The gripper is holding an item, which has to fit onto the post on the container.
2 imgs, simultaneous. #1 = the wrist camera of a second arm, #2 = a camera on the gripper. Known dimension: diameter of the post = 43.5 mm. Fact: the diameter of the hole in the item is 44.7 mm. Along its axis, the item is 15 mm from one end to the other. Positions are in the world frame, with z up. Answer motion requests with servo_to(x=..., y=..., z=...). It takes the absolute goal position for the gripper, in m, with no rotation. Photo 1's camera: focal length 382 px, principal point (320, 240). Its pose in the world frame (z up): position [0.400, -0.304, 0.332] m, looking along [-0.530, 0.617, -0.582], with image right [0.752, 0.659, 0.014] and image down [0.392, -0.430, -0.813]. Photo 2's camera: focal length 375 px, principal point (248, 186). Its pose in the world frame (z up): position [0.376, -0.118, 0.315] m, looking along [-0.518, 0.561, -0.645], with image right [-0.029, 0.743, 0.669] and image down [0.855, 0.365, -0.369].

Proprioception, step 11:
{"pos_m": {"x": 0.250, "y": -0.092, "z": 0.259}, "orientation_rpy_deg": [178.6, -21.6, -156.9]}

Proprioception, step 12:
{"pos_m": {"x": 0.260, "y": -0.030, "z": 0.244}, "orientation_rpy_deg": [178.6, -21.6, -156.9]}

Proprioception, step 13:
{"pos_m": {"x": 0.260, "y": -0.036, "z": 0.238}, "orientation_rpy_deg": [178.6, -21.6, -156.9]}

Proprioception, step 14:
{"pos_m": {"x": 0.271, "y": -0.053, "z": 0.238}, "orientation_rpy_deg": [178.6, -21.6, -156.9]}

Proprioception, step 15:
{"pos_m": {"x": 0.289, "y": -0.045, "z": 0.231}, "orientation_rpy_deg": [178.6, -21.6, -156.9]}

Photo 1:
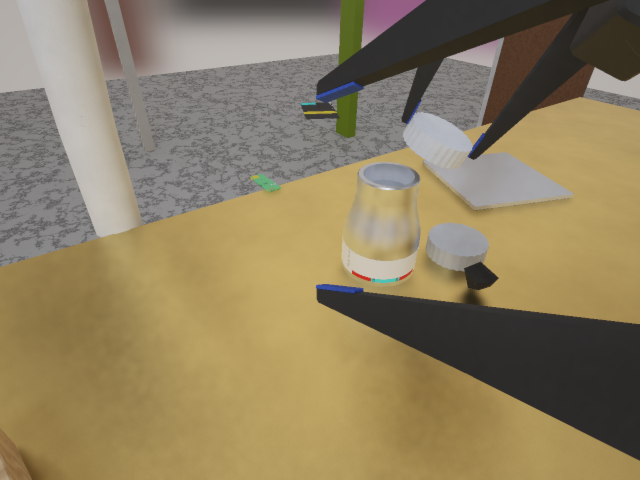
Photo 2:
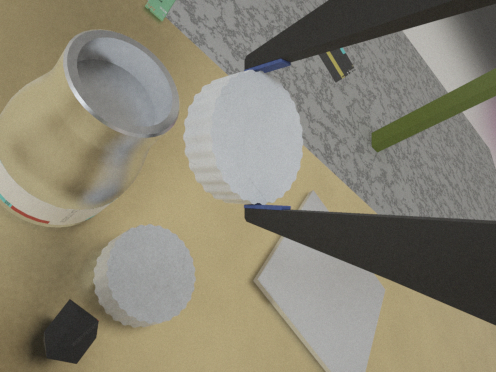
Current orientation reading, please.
[178.6, -21.6, -156.9]
